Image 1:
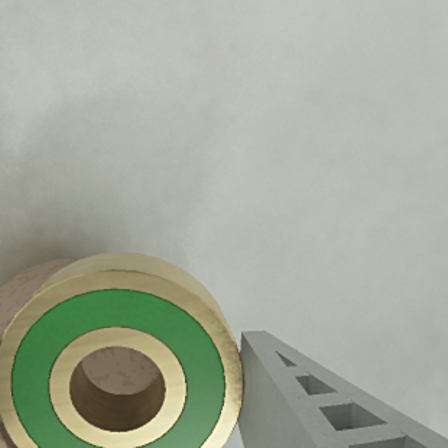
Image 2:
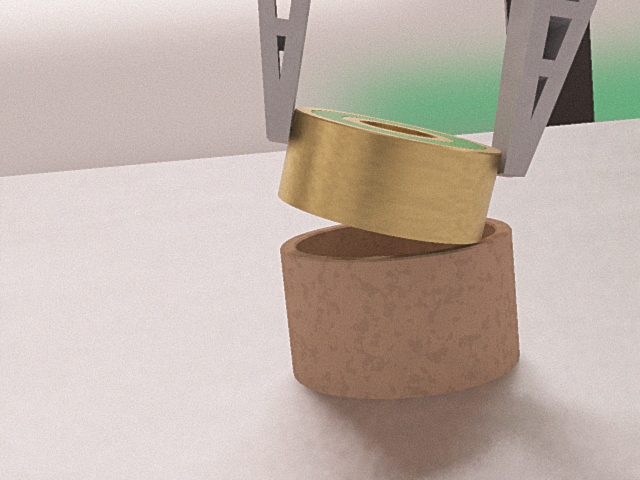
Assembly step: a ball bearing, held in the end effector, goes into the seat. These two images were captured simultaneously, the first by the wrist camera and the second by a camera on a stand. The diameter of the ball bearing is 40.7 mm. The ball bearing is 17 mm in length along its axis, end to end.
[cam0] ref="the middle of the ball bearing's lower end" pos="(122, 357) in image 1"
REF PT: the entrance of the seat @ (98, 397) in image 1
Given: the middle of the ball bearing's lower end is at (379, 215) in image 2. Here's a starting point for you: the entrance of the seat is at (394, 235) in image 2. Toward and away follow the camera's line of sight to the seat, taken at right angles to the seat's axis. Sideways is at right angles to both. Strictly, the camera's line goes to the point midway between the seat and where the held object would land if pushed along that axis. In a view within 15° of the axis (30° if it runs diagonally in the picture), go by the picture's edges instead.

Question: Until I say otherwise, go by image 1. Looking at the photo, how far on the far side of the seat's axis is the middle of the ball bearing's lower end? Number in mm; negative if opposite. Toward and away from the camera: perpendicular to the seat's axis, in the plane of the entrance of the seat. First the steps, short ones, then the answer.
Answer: Image 1: leading end at (122, 357), seat at (98, 397)
Image 2: leading end at (379, 215), seat at (394, 235)
Let g be the gap along the axis, d the offset away from image 1's camera, and s the offset to the right in image 1
s ≈ 8.1 mm
In image 1 it looks -4.5 mm out along the axis: 0.44 g + 0.9 d - 0.06 s = -4.5
In image 2 it looks 4.2 mm out along the axis: 0.98 g + 0.15 d - 0.1 s = 4.2
Solving: g = 6.3 mm, d = -7.5 mm
Final answer: -7.5

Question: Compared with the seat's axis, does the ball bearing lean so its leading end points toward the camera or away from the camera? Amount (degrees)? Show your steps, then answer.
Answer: Leading end at (122, 357)
10 mm back along its center line: (119, 375)
If it were straight, that would be at (137, 375)
The difference has a component of 8.5 px toward the camera
At about 5.15 px/mm, that's 8.5 / 5.15 = 1.7 mm
Its back end leans asin(1.7 / 10) = 10° that way, so its leading end points away from the camera
Final answer: 10 deg away

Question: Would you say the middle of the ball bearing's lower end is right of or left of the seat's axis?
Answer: Right

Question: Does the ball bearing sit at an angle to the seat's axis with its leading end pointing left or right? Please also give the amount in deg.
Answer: 14 deg right
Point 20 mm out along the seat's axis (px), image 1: (124, 440)
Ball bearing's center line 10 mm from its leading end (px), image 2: (390, 165)
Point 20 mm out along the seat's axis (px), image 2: (386, 139)
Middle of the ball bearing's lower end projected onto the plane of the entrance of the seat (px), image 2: (382, 246)
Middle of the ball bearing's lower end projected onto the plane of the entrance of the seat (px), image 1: (114, 347)

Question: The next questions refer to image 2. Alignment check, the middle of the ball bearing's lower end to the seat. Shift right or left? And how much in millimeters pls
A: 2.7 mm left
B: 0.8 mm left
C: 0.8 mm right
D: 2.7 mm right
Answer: D
